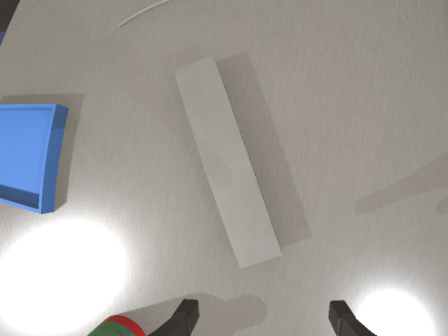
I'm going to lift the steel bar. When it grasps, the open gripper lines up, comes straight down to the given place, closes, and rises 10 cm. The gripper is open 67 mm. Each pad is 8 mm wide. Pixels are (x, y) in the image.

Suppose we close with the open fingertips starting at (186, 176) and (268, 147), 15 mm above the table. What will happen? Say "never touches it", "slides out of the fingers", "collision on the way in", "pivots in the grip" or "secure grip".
secure grip
